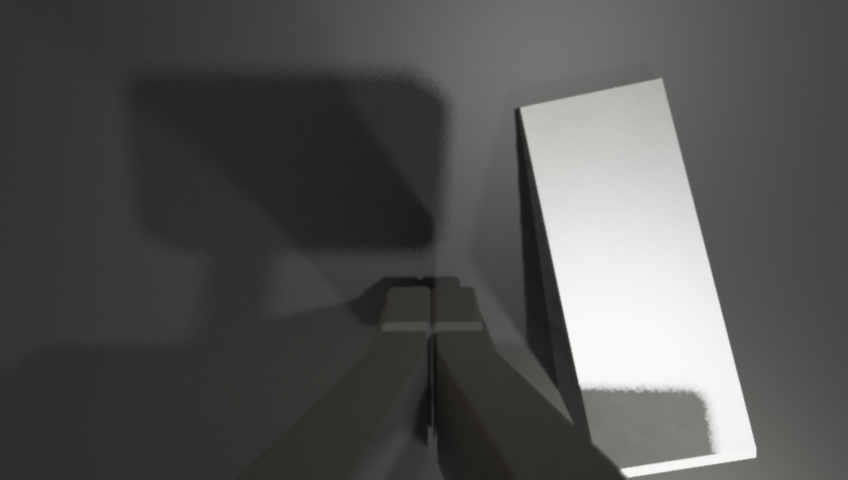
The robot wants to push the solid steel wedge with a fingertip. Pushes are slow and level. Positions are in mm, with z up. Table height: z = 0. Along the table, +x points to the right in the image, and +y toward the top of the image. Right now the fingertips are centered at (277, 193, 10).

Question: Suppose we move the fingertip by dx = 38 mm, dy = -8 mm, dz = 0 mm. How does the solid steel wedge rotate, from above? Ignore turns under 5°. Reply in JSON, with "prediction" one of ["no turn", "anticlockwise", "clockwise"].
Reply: {"prediction": "anticlockwise"}
